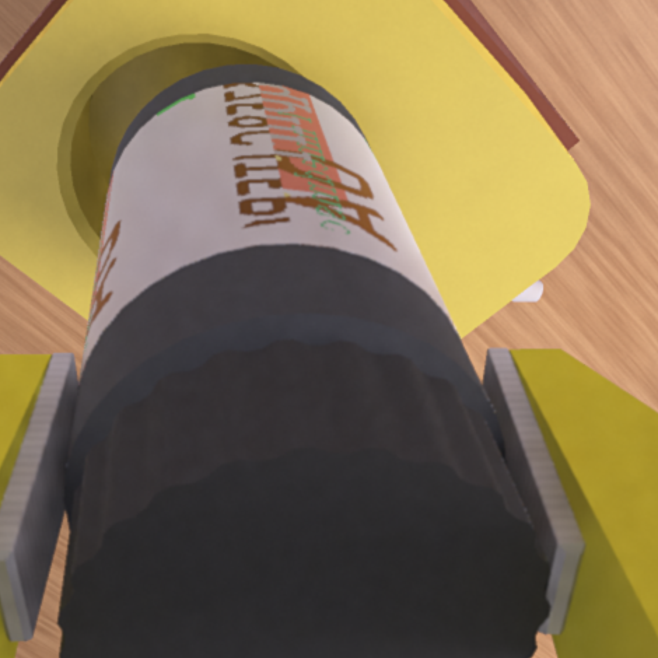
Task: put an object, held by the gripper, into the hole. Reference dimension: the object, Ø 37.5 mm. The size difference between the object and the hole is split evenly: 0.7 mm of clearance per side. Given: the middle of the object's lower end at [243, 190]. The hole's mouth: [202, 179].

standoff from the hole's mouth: 3.3 mm
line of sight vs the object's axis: 24.6°
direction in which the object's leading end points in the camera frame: [-0.09, -0.54, 0.84]

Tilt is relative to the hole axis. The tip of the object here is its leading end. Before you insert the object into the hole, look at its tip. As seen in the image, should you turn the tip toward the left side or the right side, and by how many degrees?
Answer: The right side, 4.6 degrees

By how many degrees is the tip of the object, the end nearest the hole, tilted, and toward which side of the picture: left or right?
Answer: 4.6° to the left
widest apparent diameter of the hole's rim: 268 px
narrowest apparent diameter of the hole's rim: 244 px
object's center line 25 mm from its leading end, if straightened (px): [239, 277]
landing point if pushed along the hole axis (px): [244, 180]
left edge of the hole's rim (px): [68, 165]

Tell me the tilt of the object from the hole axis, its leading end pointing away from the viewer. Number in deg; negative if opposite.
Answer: 0.7

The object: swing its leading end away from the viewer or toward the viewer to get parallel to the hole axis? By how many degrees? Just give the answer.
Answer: 0.7° toward
